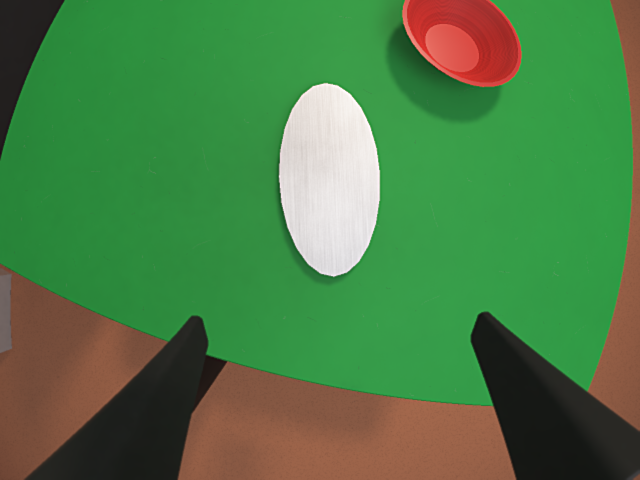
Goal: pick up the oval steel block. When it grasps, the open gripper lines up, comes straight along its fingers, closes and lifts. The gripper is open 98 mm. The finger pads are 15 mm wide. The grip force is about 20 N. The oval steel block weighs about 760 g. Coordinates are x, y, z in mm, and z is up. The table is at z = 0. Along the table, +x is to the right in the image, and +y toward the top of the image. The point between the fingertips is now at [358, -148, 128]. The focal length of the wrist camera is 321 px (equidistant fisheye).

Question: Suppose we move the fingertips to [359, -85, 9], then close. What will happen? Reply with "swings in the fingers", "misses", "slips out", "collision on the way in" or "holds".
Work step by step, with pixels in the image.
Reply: Open fingertips: [262, 192] and [399, 193]
Their height above the table: 9 mm
Way in: clear.
The fingers overlap it by 7 mm from their tips.
Width at the pads: 69 mm
Once gripped, the pads press on it about 5° from head-on.
Weight: about 760 g
Center of mass: [329, 176]
The pads can hold that.
Answer: holds

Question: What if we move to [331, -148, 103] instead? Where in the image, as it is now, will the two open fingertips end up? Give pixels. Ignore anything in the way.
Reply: [167, 310] and [389, 314]

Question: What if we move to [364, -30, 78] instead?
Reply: [253, 76] and [433, 81]

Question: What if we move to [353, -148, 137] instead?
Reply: [183, 336] and [473, 333]
